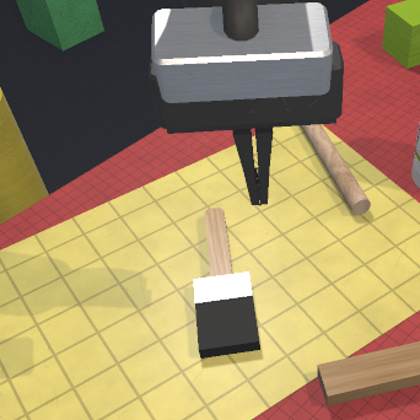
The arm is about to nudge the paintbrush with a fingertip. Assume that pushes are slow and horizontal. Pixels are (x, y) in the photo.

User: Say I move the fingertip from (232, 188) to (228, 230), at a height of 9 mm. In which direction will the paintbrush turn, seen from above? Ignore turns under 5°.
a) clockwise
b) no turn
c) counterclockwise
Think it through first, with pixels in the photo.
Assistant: In the photo, it goes mostly down.
The center of mass is at (223, 287).
The push's line passes through the center of mass.
Pushing down, through the center of mass, slides it with almost no turn.
Answer: b
